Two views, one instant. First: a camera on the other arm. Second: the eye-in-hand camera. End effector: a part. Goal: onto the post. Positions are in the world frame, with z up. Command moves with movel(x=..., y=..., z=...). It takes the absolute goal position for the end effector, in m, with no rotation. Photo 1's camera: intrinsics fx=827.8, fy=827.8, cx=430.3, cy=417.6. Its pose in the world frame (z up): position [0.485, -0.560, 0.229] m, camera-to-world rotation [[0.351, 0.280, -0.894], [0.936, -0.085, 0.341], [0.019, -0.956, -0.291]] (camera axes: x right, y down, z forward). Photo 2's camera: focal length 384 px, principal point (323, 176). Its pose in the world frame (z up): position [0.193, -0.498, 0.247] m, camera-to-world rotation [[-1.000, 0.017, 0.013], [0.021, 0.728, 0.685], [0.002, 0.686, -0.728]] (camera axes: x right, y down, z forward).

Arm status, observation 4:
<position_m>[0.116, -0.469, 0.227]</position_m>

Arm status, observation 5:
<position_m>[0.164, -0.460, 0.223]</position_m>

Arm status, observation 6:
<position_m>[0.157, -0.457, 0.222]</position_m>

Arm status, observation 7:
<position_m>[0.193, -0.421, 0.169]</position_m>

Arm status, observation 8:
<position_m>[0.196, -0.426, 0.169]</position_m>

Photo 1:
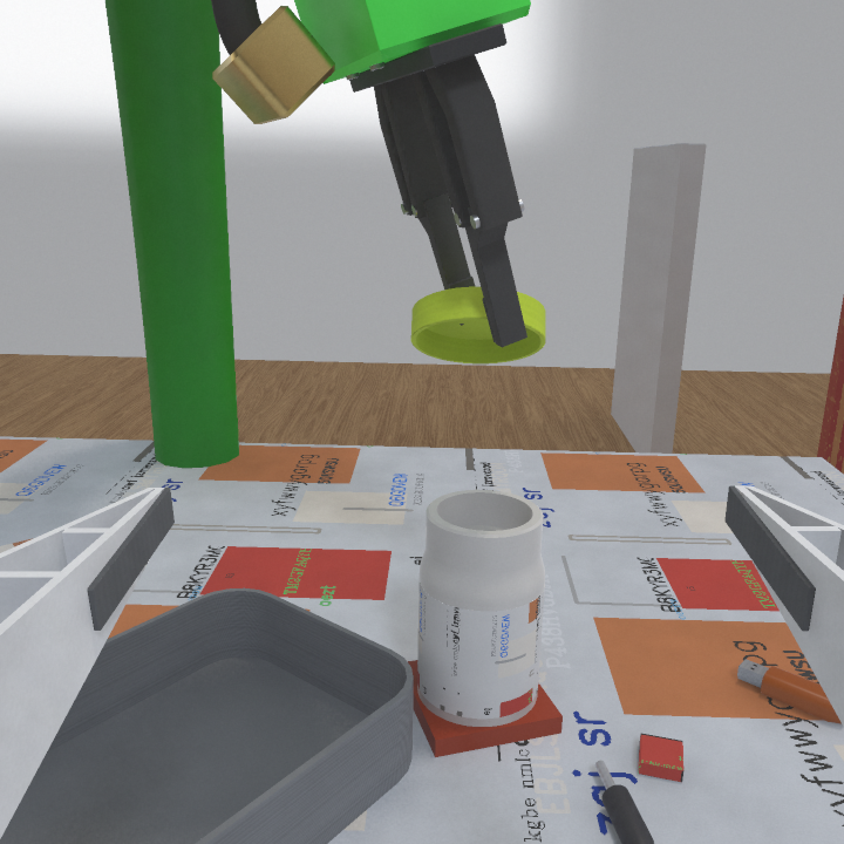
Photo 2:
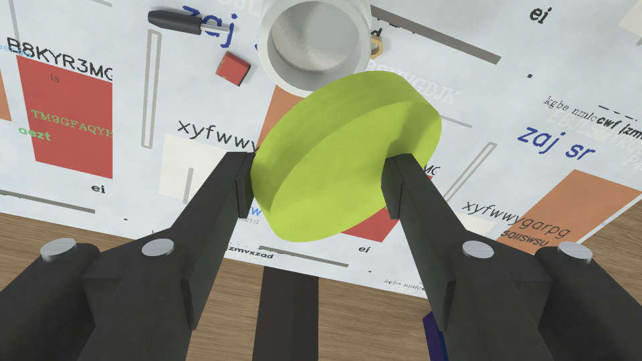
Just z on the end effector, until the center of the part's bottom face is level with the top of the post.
movel(x=0.196, y=-0.426, z=0.100)
